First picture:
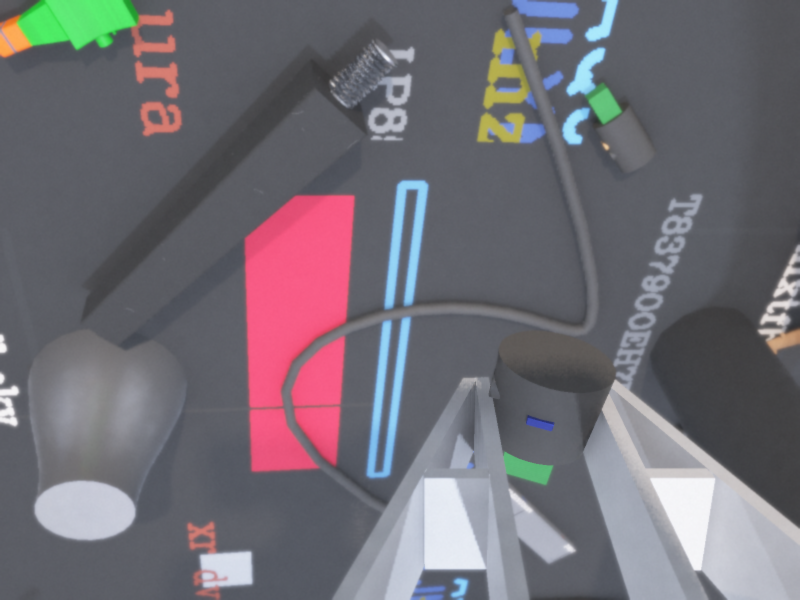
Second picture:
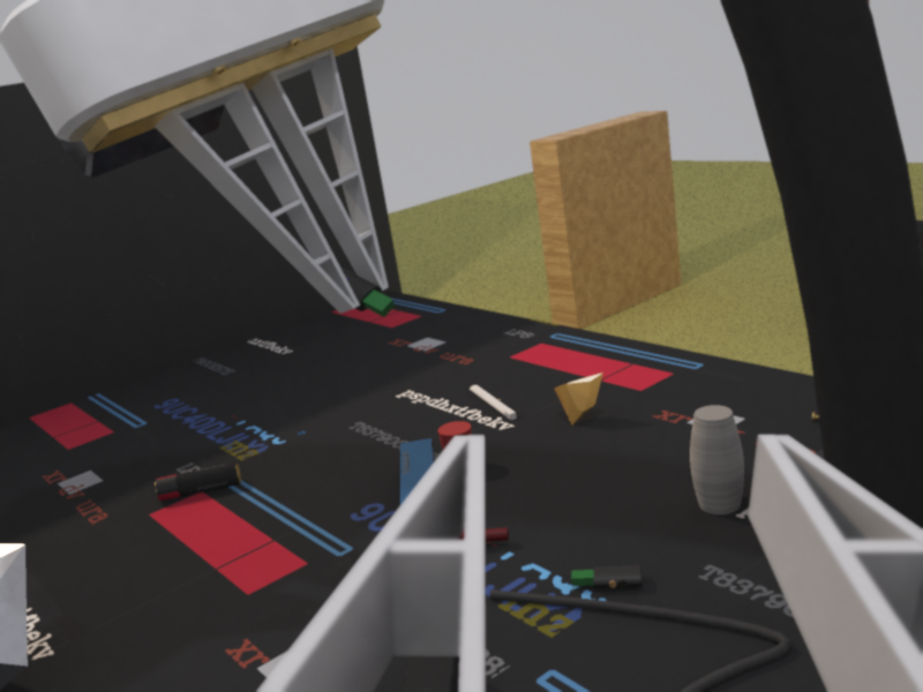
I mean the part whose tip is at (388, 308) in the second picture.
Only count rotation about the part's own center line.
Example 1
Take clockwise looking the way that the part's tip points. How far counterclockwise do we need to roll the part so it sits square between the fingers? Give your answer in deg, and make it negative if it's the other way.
17
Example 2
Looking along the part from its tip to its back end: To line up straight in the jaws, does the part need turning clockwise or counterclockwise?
Clockwise
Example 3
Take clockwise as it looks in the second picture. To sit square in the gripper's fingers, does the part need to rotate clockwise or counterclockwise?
Clockwise
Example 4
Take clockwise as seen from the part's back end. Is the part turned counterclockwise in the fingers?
No
